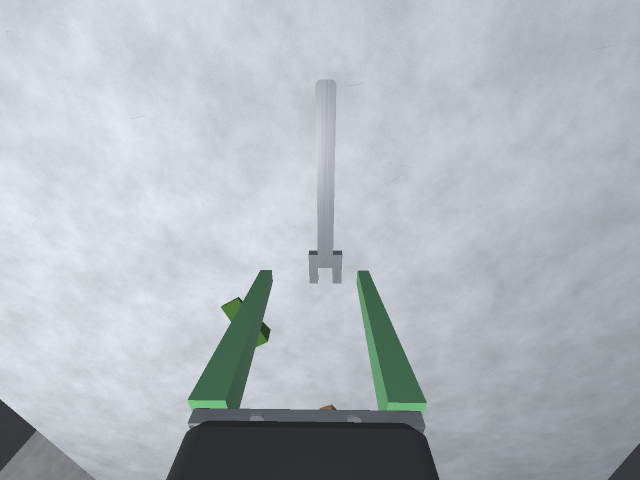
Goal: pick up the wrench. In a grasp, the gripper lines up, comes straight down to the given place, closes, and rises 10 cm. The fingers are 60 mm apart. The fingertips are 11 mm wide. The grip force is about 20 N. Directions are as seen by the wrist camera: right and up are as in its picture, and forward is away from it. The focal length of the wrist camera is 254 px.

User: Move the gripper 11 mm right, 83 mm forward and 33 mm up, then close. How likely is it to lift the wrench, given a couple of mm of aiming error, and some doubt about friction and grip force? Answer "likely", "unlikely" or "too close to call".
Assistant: unlikely

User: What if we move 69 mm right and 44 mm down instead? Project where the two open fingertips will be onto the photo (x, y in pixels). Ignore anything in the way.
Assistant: [369, 336] and [454, 337]

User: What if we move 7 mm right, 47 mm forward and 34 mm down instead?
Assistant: [289, 306] and [356, 306]

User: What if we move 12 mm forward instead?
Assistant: [275, 273] and [354, 273]

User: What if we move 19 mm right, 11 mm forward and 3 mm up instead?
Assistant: [300, 269] and [380, 270]
